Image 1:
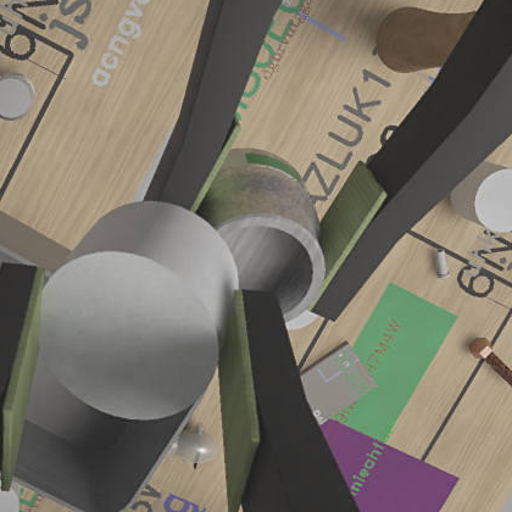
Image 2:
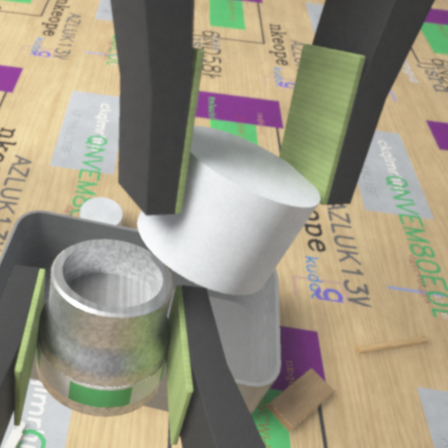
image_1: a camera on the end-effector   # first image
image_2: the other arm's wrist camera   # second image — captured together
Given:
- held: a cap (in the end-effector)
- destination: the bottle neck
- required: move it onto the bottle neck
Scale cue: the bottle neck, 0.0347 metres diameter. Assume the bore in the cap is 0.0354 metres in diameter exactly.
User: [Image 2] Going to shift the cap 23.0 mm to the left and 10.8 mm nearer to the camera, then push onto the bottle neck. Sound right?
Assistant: No. Tilt the cap's back end 14.3° to the left and 3.8° nearer to the camera, pivoting on its leading end. Then make that move, and push it straight on.
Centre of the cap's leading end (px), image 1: [156, 276]
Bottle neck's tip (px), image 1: [256, 275]
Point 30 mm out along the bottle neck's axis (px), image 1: [273, 351]
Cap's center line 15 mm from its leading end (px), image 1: [140, 306]
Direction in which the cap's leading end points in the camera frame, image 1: [0.28, -0.31, 0.91]
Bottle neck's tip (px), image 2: [112, 272]
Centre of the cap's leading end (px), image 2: [200, 247]
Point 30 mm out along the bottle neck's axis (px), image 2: [126, 179]
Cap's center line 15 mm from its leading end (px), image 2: [225, 204]
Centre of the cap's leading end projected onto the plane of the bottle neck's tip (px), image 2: [195, 267]
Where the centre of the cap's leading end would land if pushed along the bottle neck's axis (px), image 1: [156, 260]
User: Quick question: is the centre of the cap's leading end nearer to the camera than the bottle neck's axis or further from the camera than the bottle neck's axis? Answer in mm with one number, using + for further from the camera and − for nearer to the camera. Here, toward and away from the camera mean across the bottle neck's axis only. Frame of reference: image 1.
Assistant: -7.2
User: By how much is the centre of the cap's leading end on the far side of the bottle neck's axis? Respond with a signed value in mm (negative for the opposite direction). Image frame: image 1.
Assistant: -7.2
